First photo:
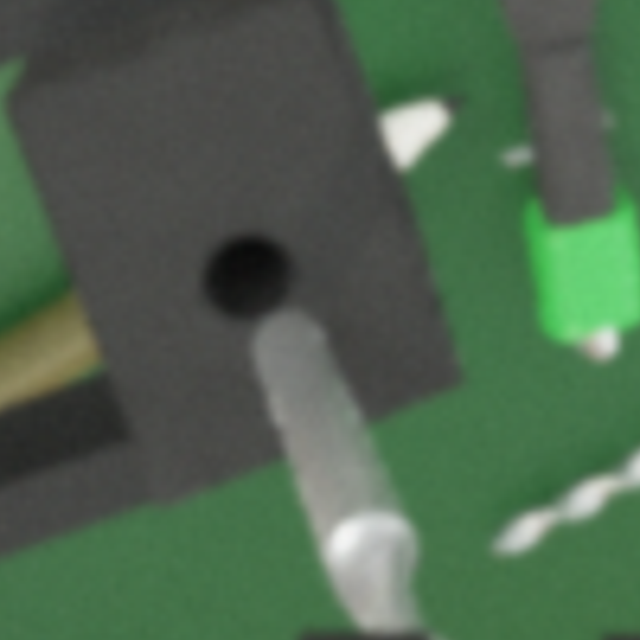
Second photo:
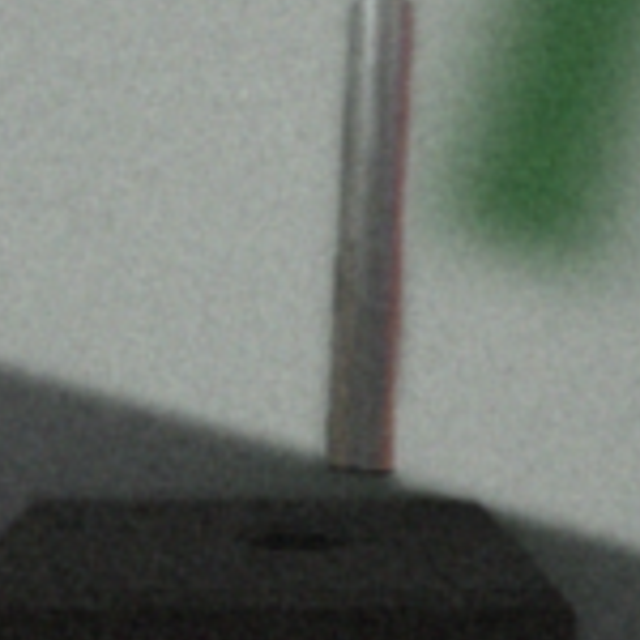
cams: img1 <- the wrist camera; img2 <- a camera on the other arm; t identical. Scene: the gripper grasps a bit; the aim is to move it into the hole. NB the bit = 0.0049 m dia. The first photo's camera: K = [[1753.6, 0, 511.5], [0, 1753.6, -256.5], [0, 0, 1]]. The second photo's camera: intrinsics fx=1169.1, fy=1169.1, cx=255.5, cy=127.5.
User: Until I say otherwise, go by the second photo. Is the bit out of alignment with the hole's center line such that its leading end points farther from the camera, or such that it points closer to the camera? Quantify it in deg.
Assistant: Closer, 7 degrees

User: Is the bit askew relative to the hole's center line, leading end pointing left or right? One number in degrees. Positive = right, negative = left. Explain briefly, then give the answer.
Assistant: Leading end at (361, 474)
20 mm back along its center line: (375, 161)
If it were straight, that would be at (358, 155)
The difference has a component of 18.5 px right
At about 15.38 px/mm, that's 18.5 / 15.38 = 1.2 mm
Its back end leans asin(1.2 / 20) = 3° that way, so its leading end points left
Final answer: -3

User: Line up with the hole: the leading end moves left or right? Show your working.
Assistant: Leading end at (361, 474), hole at (296, 535)
Gap along the axis ≈ 3.4 mm
Pushed straight in, it lands at (361, 530)
Its miss has a component of 65.7 px right
Scale that way ≈ 16.25 px/mm
Offset = 65.7 / 16.25 = 4.0 mm
Final answer: Left

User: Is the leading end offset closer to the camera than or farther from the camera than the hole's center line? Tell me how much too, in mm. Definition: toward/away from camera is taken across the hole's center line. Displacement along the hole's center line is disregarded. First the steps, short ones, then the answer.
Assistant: The second photo: leading end at (361, 474), hole at (296, 535)
The first photo: leading end at (286, 342), hole at (249, 280)
Let g be the gap along the axis, d the offset away from the second photo's camera, and s the offset to the right in the second photo
s ≈ 4.0 mm
In the second photo it looks 3.6 mm out along the axis: 0.97 g + 0.23 d - 0.01 s = 3.6
In the first photo it looks 2.7 mm across the axis (right is positive): 0.95 d + 0.3 s = 2.7
Solving: g = 3.4 mm, d = 1.6 mm
Final answer: Farther, 1.6 mm

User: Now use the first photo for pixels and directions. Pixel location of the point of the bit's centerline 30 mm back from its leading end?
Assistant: (370, 551)

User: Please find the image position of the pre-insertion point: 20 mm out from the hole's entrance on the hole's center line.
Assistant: (247, 390)

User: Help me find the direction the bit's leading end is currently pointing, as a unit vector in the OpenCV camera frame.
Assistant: [-0.28, -0.06, 0.96]

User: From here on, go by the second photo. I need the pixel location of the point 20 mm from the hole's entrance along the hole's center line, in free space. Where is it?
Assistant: (295, 207)

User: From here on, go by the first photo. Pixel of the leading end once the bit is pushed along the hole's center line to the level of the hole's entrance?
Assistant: (286, 324)

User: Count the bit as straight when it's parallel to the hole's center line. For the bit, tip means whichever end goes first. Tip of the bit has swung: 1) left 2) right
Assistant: 1

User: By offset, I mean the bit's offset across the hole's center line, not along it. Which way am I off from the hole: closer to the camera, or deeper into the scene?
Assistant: Deeper into the scene.
